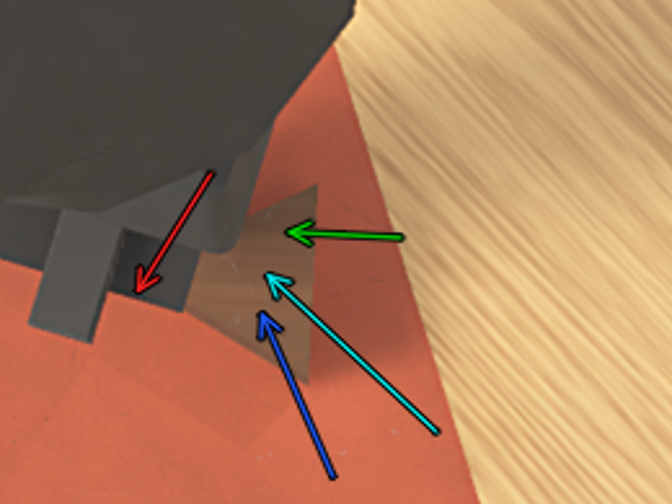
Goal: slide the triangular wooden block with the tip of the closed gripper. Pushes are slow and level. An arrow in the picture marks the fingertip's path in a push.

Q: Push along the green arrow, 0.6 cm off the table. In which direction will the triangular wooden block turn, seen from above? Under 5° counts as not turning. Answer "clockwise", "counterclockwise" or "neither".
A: counterclockwise
